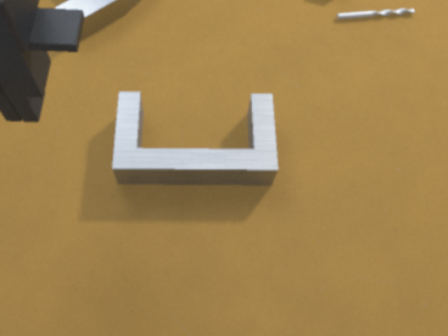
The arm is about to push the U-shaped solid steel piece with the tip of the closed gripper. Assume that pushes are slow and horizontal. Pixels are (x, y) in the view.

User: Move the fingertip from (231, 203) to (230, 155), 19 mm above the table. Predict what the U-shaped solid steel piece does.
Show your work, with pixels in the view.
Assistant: In the view, it goes mostly up.
The center of mass is at (195, 149).
The push's line passes right of the center of mass.
Pushing up, right of the center of mass, turns it counterclockwise.
Answer: It slides, and turns counterclockwise by about 20° (seen from above).
